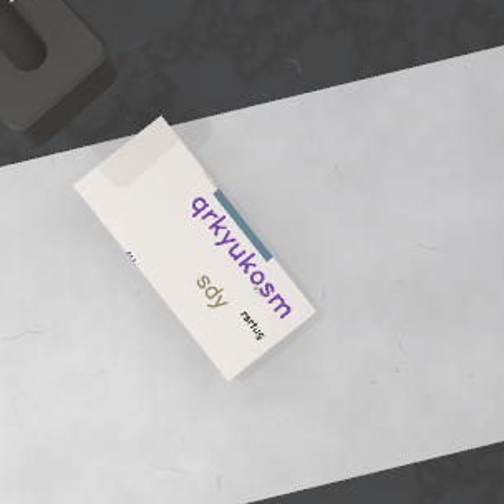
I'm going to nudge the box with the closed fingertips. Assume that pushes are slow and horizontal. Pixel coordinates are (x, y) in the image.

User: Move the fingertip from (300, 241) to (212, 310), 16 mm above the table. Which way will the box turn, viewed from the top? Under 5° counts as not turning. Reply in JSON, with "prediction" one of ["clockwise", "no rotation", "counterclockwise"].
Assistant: {"prediction": "clockwise"}
